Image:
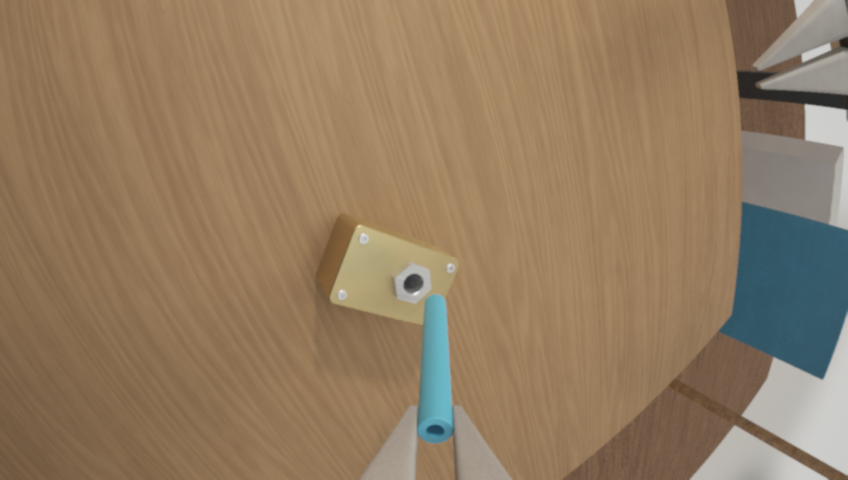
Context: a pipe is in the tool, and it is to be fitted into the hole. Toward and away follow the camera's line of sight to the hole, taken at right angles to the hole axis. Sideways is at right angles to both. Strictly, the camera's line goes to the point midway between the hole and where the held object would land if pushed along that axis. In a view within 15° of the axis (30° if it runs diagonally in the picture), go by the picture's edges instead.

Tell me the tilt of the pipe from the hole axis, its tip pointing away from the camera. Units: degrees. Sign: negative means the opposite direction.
20
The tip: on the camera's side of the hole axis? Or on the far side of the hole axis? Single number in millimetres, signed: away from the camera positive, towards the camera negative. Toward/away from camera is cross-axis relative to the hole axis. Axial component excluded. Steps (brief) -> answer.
Tip at x=435, y=304, hole at x=413, y=284
Gap along the axis ≈ 22.9 mm
Pushed straight in, it lands at x=413, y=286
Its miss has a component of 1.0 px away from the camera
Scale that way ≈ 1.78 px/mm
Offset = 1.0 / 1.78 = 0.6 mm
So: 0.6
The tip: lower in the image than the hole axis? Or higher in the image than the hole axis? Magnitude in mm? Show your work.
Tip at x=435, y=304, hole at x=413, y=284
Gap along the axis ≈ 22.9 mm
Pushed straight in, it lands at x=413, y=286
Its miss has a component of 1.5 px down in the image
Scale that way ≈ 2.1 px/mm
Offset = 1.5 / 2.1 = 0.7 mm
So: lower, 0.7 mm
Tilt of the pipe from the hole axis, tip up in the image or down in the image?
up
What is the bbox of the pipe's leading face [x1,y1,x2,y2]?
[424, 294, 445, 313]
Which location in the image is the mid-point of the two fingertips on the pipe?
x=435, y=412
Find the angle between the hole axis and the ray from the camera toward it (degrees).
32 degrees
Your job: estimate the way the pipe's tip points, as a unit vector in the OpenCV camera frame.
[0.00, -0.27, 0.96]
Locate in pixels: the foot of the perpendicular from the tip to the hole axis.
x=435, y=302
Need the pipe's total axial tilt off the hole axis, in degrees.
27 degrees
